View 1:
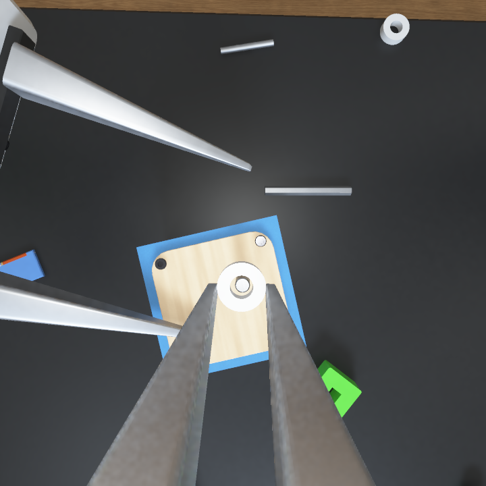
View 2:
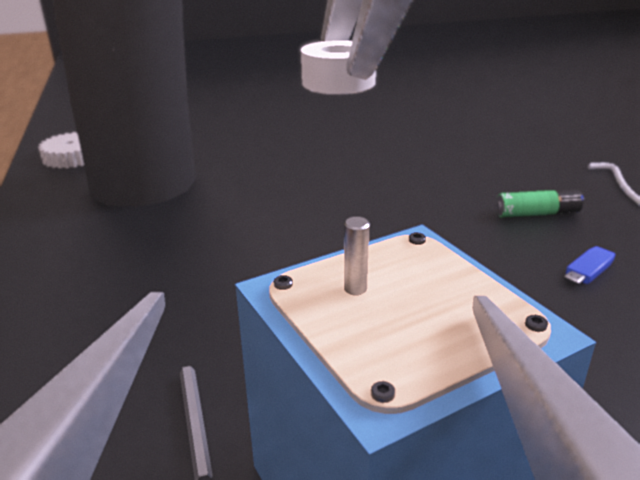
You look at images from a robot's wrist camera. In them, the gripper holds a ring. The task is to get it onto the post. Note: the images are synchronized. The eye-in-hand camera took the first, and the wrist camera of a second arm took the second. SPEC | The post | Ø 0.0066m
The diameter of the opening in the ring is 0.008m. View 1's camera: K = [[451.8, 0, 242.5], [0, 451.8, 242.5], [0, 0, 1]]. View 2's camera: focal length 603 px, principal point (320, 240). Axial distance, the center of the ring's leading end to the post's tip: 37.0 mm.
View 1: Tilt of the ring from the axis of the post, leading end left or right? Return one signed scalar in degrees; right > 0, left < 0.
-1
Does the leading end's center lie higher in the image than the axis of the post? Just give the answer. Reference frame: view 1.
yes
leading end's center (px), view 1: (241, 284)
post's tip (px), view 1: (242, 285)
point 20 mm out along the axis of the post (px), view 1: (242, 291)
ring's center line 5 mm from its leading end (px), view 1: (241, 286)
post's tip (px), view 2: (356, 222)
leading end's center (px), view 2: (338, 84)
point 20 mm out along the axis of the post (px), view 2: (358, 150)
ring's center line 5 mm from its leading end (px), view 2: (338, 61)
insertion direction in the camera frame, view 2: [0.01, 0.86, 0.51]
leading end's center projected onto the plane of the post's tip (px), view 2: (338, 225)
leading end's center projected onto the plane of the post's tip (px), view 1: (242, 273)
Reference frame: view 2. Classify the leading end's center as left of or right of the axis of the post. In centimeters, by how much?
left, 0.48 cm
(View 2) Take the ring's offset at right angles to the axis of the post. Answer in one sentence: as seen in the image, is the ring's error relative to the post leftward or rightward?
Its error is leftward.
